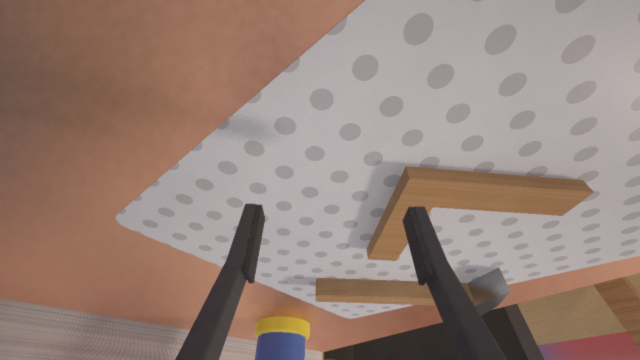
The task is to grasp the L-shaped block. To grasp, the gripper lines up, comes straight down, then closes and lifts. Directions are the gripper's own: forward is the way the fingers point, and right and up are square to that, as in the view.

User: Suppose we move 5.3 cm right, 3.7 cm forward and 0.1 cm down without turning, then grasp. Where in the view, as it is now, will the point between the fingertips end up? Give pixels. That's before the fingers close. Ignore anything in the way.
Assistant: (416, 166)

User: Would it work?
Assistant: No.
